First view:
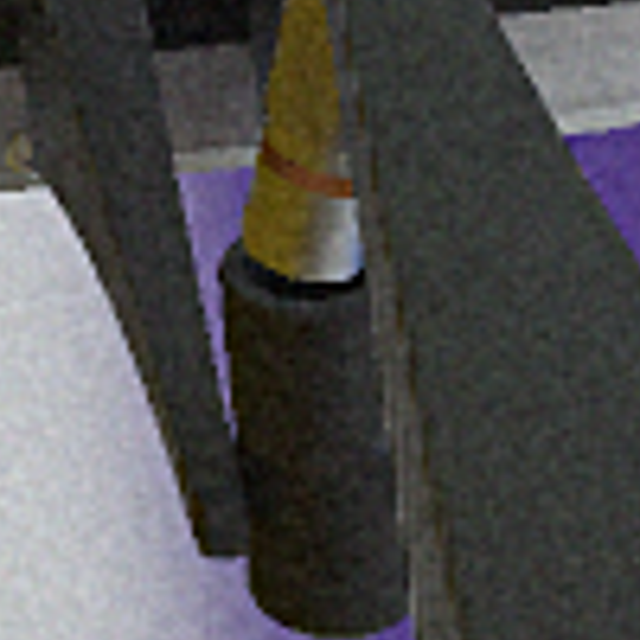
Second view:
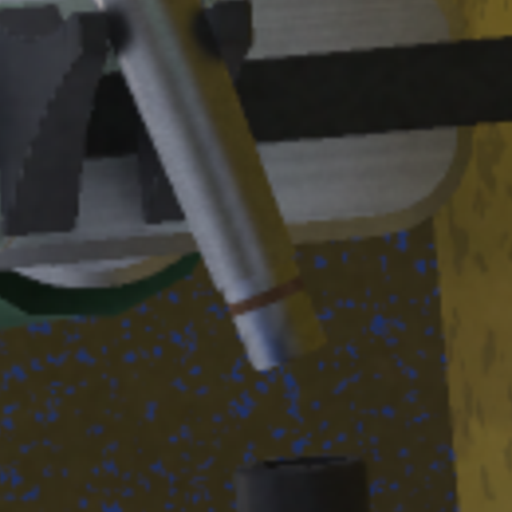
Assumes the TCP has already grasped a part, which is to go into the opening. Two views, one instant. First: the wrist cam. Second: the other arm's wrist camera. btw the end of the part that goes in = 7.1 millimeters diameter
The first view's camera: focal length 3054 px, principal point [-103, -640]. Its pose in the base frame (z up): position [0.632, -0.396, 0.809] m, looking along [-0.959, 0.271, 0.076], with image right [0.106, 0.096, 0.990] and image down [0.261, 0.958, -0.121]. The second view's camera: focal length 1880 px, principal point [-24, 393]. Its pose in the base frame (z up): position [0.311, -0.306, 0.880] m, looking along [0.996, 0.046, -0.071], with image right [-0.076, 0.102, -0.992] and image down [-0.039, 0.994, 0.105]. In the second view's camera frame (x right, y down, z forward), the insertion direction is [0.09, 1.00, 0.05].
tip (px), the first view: [299, 248]
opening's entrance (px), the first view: [310, 262]
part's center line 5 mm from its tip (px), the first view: [319, 170]
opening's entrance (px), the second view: [299, 462]
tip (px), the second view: [291, 356]
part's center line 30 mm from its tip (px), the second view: [168, 55]
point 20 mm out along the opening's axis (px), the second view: [281, 231]
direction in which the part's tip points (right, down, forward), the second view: [0.38, 0.92, 0.05]
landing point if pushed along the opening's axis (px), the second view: [298, 449]
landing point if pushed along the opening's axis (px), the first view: [310, 381]

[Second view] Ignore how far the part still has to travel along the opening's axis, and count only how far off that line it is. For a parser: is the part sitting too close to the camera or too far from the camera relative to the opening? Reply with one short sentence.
It is too far from the camera.

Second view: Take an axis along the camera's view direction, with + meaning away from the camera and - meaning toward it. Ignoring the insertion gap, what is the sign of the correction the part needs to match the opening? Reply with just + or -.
-

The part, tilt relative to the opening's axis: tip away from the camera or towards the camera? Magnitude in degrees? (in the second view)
away, 3.2 deg

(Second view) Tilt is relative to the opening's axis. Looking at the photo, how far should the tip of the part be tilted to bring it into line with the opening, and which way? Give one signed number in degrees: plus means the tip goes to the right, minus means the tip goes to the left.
-17.2°
